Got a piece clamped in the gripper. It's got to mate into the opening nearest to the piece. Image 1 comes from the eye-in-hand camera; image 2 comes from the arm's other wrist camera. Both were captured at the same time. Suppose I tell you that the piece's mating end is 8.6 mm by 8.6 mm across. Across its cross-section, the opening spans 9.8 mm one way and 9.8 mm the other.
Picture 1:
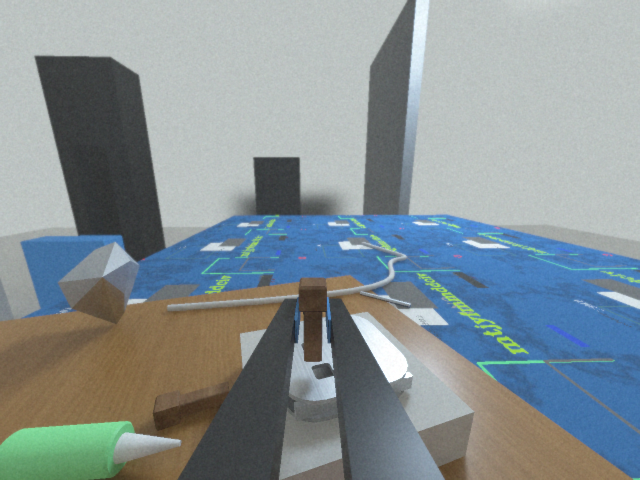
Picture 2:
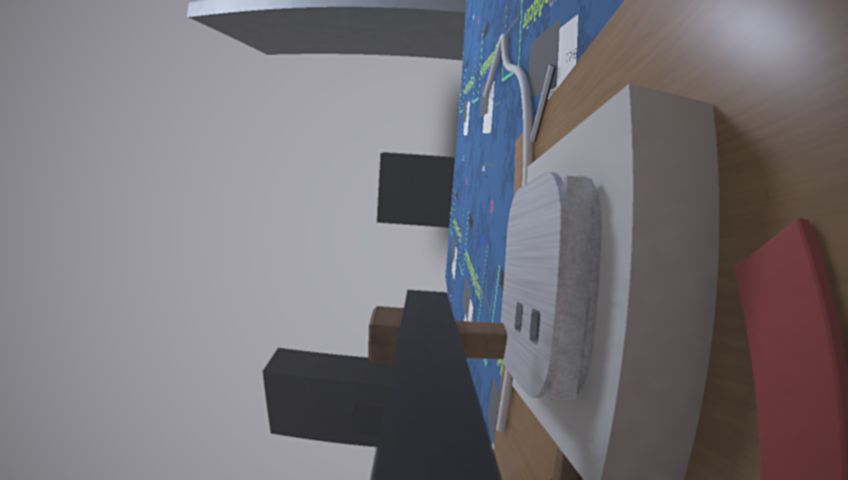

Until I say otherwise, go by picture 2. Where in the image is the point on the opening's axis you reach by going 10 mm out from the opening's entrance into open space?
x=501, y=325
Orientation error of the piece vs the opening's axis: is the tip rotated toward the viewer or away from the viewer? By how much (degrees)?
0 degrees
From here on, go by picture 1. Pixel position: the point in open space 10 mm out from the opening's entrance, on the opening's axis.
x=323, y=353
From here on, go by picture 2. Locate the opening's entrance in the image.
x=534, y=326
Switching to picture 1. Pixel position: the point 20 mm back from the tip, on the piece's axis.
x=312, y=318
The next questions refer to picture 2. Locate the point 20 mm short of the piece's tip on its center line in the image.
x=434, y=337
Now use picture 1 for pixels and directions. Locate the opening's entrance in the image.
x=323, y=370
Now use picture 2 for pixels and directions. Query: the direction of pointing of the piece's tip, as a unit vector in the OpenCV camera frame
[1.00, 0.07, 0.02]
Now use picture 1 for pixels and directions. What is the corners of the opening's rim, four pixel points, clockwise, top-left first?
x=310, y=366, x=328, y=362, x=336, y=375, x=316, y=380
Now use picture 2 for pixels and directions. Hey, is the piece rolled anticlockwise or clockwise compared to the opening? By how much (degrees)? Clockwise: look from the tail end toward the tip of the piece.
clockwise, 18 degrees
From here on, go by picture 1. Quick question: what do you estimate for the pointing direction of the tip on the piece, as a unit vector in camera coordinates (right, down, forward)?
[0.00, 0.97, 0.26]
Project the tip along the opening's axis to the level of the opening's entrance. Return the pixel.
x=313, y=371
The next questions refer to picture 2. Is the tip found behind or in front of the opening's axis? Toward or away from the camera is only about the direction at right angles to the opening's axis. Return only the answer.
behind
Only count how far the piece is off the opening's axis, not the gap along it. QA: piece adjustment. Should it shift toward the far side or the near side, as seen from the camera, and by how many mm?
Near side, 2.0 mm
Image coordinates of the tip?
x=503, y=340
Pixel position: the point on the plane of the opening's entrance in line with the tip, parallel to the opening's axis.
x=532, y=341
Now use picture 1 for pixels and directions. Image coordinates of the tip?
x=313, y=356
